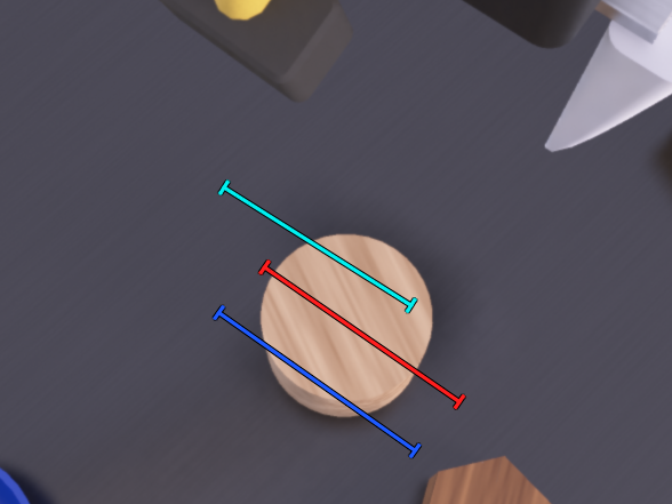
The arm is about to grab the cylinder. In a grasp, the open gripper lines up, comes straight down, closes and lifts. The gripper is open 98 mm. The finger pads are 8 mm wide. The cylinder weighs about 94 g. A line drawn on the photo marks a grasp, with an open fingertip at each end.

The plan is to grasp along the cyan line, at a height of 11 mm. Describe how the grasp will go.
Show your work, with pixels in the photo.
Open fingertips: (224, 187) and (411, 305)
Way in: a finger hits the cylinder at (425, 285).
Answer: A finger hits the cylinder on the way in.
